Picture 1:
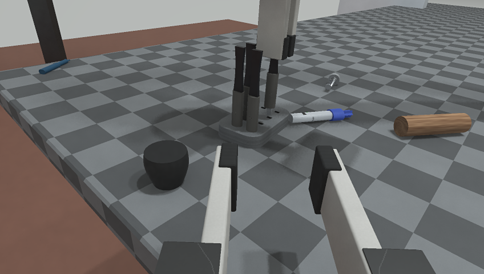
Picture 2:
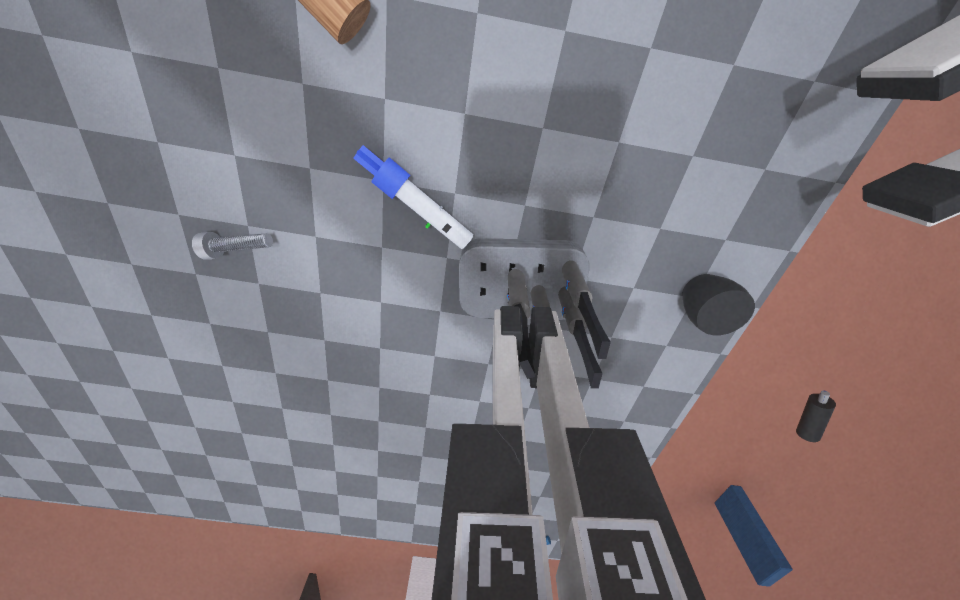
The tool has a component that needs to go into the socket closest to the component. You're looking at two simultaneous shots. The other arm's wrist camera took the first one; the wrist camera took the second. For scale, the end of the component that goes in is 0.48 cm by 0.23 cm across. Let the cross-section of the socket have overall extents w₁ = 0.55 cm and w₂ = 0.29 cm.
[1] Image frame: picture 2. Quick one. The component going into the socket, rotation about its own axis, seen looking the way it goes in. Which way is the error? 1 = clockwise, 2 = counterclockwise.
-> 2

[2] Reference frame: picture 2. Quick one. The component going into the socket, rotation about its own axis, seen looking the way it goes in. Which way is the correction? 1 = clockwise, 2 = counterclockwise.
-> 1

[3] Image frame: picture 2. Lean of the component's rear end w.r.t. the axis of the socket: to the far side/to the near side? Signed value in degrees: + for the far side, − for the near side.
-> 0
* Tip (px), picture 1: (268, 114)
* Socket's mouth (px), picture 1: (269, 117)
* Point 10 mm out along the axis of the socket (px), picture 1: (270, 108)
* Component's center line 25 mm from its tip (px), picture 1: (271, 90)
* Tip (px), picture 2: (515, 270)
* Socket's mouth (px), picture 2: (512, 267)
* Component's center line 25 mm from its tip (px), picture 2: (518, 293)
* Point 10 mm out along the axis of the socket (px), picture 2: (513, 276)
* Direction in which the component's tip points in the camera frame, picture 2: [0.03, -0.52, 0.85]
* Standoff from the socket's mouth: 4 mm
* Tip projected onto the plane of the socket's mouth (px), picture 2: (514, 267)
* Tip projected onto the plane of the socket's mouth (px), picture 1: (268, 118)
